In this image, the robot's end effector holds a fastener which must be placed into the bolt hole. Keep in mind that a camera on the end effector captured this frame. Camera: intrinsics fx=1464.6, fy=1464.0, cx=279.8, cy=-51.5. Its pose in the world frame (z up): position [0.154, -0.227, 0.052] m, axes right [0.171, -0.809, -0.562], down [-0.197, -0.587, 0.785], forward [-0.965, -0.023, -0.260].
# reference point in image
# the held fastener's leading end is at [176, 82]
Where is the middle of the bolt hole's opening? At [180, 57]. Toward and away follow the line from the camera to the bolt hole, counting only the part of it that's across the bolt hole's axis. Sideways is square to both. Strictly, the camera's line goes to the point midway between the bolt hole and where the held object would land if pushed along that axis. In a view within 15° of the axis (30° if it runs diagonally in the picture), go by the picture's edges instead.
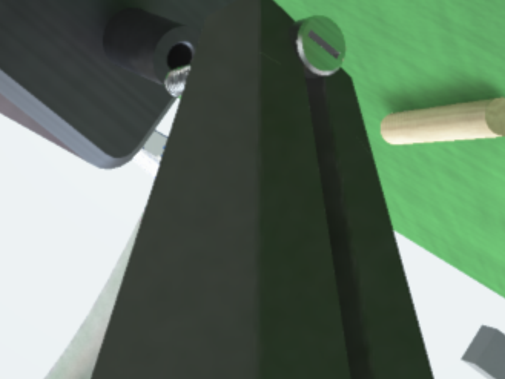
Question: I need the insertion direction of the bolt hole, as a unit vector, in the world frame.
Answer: [-0.85, 0.53, 0.00]

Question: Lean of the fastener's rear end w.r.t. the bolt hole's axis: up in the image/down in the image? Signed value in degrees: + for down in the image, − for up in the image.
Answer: -19

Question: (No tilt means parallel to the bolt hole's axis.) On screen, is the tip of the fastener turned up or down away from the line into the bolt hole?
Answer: down

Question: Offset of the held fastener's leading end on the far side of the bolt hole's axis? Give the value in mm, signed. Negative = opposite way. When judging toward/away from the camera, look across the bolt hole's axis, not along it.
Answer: -1.7

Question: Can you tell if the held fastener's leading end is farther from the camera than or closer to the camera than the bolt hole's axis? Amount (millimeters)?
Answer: Closer, 1.7 mm

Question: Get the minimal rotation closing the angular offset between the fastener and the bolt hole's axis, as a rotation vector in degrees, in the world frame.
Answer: [-9, -14, -12]

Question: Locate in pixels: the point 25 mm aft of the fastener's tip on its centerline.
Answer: [316, 46]

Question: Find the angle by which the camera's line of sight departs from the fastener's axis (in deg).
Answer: 33°

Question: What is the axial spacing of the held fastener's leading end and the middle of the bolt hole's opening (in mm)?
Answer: 3.5 mm

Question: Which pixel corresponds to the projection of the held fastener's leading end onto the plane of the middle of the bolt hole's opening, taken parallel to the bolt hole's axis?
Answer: [159, 75]
